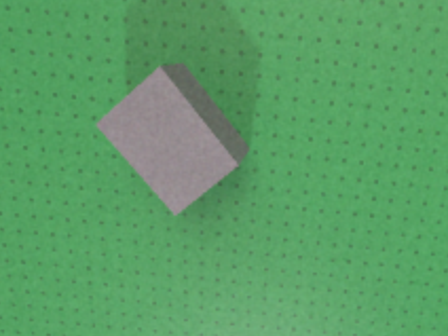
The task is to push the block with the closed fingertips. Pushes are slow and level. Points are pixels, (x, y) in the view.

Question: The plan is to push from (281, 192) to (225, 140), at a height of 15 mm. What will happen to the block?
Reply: It slides, and turns counterclockwise by about 25° (seen from above).
